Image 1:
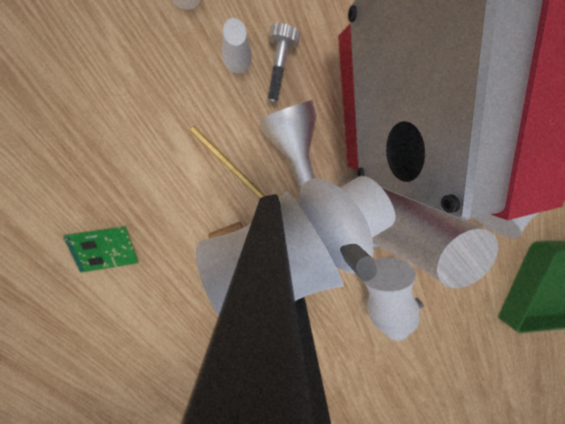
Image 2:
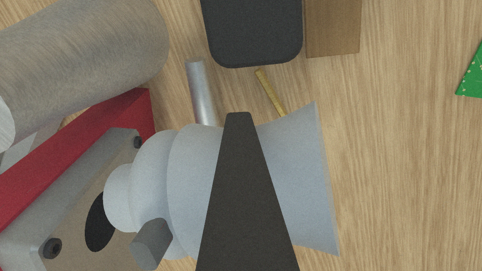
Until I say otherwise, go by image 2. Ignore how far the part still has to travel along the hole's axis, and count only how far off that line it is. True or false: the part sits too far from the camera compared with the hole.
False
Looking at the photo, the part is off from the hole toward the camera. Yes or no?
Yes
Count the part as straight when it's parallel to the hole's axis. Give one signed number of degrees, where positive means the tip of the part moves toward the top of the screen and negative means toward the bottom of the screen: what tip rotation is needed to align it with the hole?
9
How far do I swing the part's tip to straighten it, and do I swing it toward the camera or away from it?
15°, toward the camera
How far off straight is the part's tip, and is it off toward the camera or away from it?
15°, away from the camera
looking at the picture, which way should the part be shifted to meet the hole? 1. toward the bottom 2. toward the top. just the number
1
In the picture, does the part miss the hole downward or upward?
It misses upward in the picture.
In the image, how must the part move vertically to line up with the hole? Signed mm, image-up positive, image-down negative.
-9.2 mm
